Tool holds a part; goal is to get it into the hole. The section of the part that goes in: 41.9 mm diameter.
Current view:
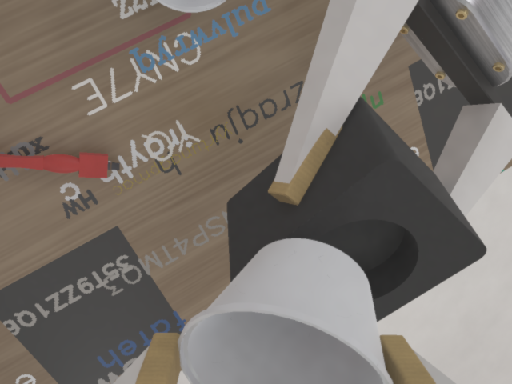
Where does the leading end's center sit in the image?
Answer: x=308, y=284
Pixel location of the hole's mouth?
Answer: x=359, y=265
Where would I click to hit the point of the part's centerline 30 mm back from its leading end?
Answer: x=287, y=359
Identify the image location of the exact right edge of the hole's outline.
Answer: x=418, y=249
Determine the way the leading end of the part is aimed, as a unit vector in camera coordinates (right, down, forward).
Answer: [0.30, -0.57, 0.77]
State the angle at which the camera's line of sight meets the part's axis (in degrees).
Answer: 48°
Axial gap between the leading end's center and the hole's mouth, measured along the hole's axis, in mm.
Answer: 17.0 mm
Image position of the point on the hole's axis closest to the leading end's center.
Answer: x=371, y=299
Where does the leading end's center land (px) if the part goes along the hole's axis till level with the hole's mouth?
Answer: x=300, y=250
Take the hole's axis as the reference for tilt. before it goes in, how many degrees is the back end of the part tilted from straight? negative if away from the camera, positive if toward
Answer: +7°
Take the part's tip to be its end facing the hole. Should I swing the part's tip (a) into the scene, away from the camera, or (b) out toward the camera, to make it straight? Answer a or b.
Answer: b
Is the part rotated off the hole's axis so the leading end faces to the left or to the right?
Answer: right
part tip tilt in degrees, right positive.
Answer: 21
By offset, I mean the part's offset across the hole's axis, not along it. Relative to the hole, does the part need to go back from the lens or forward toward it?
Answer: Back from the lens, 16.5 mm.
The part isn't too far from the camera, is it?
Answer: No, it isn't.
